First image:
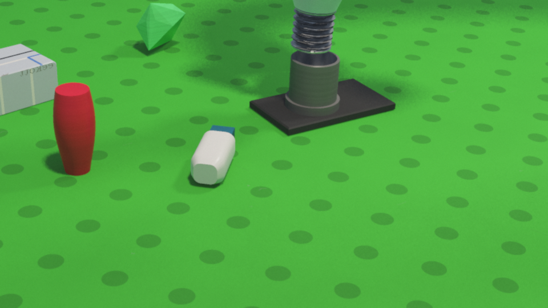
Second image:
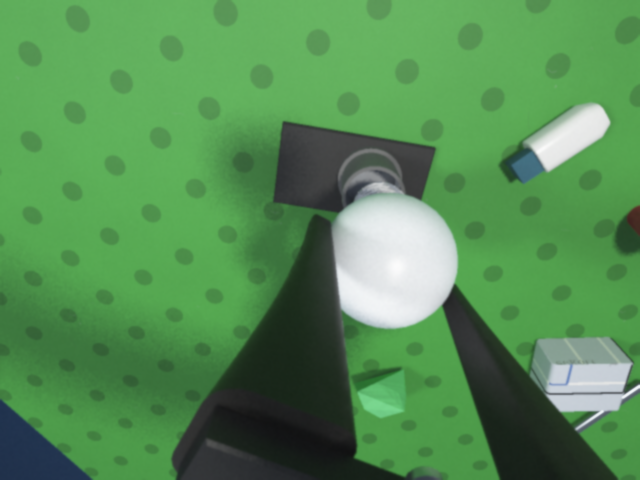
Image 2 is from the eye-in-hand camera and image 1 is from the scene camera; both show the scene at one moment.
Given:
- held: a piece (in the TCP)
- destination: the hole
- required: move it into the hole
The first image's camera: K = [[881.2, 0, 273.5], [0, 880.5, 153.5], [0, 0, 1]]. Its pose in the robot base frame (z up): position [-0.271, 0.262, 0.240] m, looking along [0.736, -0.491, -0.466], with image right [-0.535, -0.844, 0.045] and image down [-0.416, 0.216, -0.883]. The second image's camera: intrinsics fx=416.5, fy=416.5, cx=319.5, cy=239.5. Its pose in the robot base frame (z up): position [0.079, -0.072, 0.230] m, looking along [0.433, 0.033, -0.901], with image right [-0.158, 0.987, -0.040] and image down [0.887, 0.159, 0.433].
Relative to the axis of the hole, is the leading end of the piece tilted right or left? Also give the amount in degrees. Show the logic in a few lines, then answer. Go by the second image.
Leading end at (379, 206)
50 mm back along its center line: (386, 253)
If it were straight, that would be at (391, 256)
The difference has a component of 4.6 px left
At about 2.77 px/mm, that's 4.6 / 2.77 = 1.7 mm
Its back end leans asin(1.7 / 50) = 2° that way, so its leading end points right
=> right, 2 degrees
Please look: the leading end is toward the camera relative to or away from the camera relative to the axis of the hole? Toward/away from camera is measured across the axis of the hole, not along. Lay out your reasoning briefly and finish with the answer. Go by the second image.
The second image: leading end at (379, 206), hole at (373, 197)
The first image: leading end at (310, 47), hole at (315, 57)
Let g be the gap along the axis, d the offset away from the second image's camera, and s the offset to the right in the second image
s ≈ 1.7 mm
In the second image it looks 4.9 mm out along the axis: 0.35 g + 0.94 d - 0.01 s = 4.9
In the first image it looks 6.1 mm out along the axis: 0.93 g + 0.18 d - 0.32 s = 6.1
Solving: g = 6.6 mm, d = 2.8 mm
=> away
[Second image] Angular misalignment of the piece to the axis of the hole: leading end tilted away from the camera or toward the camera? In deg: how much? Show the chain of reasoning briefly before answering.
Leading end at (379, 206)
50 mm back along its center line: (386, 253)
If it were straight, that would be at (391, 256)
The difference has a component of 3.9 px toward the camera
At about 2.42 px/mm, that's 3.9 / 2.42 = 1.6 mm
Its back end leans asin(1.6 / 50) = 2° that way, so its leading end points away from the camera
=> away, 2 degrees
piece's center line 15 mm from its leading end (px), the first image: (313, 24)
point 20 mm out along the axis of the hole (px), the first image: (317, 26)
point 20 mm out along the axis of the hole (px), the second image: (377, 212)
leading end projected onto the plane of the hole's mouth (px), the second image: (378, 201)
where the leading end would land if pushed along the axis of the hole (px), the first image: (310, 57)
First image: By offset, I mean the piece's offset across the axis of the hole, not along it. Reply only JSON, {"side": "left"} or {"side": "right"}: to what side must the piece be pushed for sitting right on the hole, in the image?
{"side": "right"}
